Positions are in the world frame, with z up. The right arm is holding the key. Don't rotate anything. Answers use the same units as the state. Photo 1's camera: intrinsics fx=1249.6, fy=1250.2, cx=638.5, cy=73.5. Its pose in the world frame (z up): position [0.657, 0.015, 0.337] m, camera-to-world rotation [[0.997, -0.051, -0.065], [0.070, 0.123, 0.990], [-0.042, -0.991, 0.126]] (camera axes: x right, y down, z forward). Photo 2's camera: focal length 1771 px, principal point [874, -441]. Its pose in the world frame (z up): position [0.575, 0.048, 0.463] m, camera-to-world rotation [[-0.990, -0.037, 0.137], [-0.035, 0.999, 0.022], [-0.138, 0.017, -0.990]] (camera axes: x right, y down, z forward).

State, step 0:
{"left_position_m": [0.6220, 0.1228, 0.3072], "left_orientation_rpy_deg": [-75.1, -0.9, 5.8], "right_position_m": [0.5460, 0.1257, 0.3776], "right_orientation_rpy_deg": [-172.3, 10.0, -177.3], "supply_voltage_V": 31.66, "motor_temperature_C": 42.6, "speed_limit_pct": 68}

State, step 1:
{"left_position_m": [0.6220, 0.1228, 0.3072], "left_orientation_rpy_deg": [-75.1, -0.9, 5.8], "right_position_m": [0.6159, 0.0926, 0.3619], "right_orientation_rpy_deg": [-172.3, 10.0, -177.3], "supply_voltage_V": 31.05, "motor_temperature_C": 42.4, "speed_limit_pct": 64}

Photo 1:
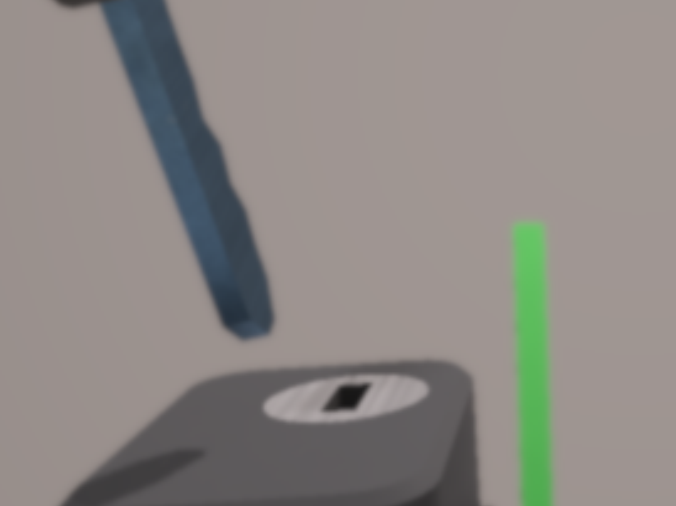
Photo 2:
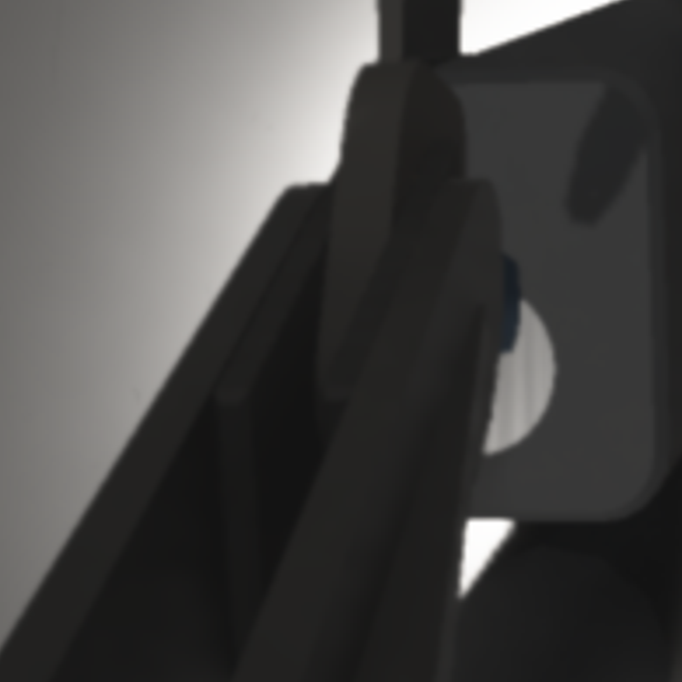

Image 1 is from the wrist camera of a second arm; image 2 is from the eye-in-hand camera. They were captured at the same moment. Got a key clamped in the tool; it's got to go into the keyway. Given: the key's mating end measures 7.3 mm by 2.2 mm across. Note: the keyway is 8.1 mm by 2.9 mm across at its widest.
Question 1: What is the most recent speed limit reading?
64%
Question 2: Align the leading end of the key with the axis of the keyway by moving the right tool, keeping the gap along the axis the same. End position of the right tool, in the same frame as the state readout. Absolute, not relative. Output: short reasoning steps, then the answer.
Now at [0.6159, 0.0926, 0.3619]
Move by [0.0046, 0.0062, 0.0010]
x: 0.6159 + 0.0046 = 0.6205
y: 0.0926 + 0.0062 = 0.0988
z: 0.3619 + 0.0010 = 0.3629
=> [0.6205, 0.0988, 0.3629]
